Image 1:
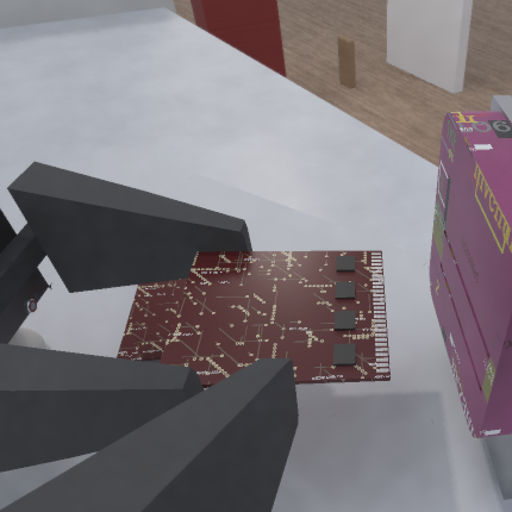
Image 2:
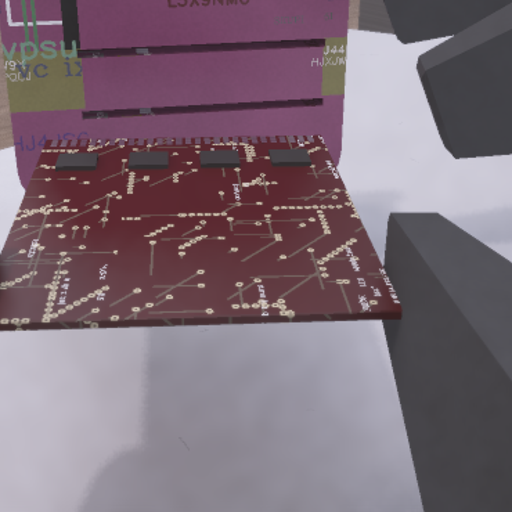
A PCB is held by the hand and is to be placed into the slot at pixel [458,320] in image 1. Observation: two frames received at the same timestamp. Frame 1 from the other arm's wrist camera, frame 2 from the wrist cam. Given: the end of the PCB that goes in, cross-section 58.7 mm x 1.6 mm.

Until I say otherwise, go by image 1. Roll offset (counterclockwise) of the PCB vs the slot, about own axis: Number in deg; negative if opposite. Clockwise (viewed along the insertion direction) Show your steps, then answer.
Across its leading end, its midline runs from (382, 253) to (390, 376)
Matched to the slot, that would run from (382, 254) to (390, 375)
So it's rolled about 1° clockwise
=> -1
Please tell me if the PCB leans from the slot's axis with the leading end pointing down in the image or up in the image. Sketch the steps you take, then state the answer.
Leading end at (385, 307)
50 mm back along its center line: (229, 311)
If it were straight, that would be at (227, 320)
The difference has a component of 9.6 px up in the image
At about 3.15 px/mm, that's 9.6 / 3.15 = 3.0 mm
Its tail end leans asin(3.0 / 50) = 3° that way, so its leading end points down in the image
=> down
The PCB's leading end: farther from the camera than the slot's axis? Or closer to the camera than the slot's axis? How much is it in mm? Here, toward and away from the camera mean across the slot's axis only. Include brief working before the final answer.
Image 1: leading end at (385, 307), slot at (458, 320)
Image 2: leading end at (185, 140), slot at (204, 108)
Let g be the gap along the axis, d the offset away from image 1's camera, and s the offset downward in image 1
s ≈ -6.1 mm
In image 1 it looks 23.7 mm out along the axis: 0.97 g + 0.24 d = 23.7
In image 2 it looks -6.2 mm across the axis (right is positive): -0.87 d + 0.49 s = -6.2
Solving: g = 23.5 mm, d = 3.7 mm
=> farther, 3.7 mm
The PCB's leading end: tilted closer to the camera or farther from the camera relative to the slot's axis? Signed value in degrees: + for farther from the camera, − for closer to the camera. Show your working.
If it were straight, the PCB would be seen about 84° from end-on
It's seen about 87° from end-on
Its tail end leans 87 - 84 = 3° farther from the camera, so its leading end points closer to the camera
=> -3
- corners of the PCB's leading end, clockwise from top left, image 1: (382, 252), (390, 374), (390, 378), (382, 255)
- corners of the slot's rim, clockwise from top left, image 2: (83, 111), (321, 98), (320, 105), (84, 119)
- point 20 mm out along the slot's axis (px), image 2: (215, 139)
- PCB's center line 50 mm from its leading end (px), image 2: (189, 262)
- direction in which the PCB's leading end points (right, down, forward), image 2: [-0.06, -0.37, 0.93]
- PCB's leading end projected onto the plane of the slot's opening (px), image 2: (176, 103)
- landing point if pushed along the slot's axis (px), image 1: (454, 302)
